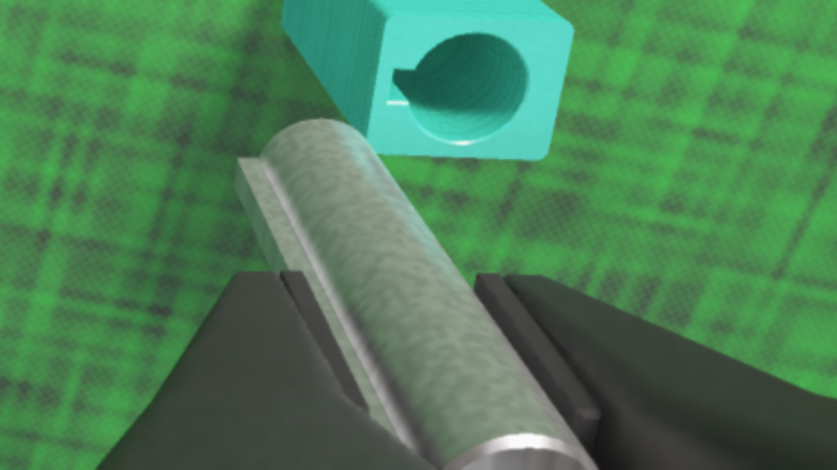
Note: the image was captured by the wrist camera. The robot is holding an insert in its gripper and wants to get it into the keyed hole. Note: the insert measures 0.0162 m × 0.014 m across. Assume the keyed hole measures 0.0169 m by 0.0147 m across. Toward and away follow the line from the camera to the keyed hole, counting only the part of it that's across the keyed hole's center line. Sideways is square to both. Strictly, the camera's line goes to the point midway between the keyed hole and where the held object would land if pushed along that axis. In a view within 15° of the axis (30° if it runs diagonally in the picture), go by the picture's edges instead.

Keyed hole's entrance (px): (468, 89)
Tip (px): (313, 171)
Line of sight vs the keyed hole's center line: 33 degrees
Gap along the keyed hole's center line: 10.3 mm
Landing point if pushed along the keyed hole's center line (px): (290, 131)
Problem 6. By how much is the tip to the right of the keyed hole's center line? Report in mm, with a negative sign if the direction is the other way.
-20.3
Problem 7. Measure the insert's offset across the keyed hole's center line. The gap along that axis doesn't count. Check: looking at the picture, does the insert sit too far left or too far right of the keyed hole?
Too far left
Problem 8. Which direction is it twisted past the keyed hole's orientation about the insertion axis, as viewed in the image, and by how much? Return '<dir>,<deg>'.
counterclockwise,2
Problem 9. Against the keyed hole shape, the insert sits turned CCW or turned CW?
CCW
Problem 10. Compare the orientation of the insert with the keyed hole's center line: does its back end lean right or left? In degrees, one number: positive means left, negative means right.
0
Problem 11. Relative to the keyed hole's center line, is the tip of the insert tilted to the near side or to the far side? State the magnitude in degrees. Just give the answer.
0 degrees
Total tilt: 0 degrees
